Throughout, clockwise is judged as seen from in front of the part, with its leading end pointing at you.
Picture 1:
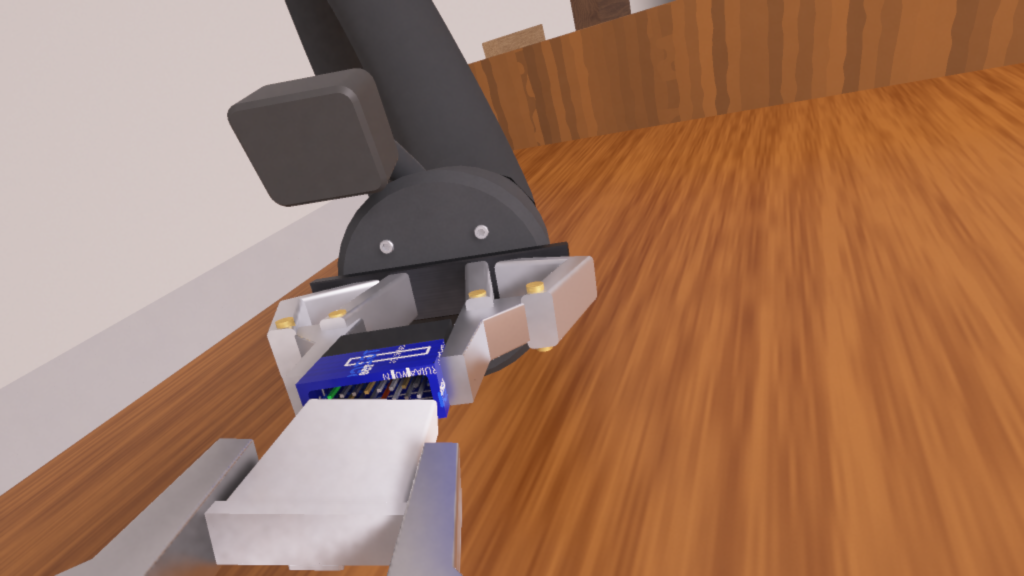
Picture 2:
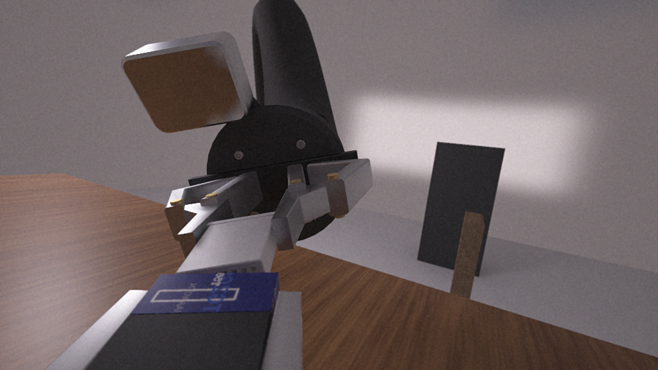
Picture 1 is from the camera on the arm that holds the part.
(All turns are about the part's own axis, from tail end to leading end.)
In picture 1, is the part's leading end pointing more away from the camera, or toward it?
away
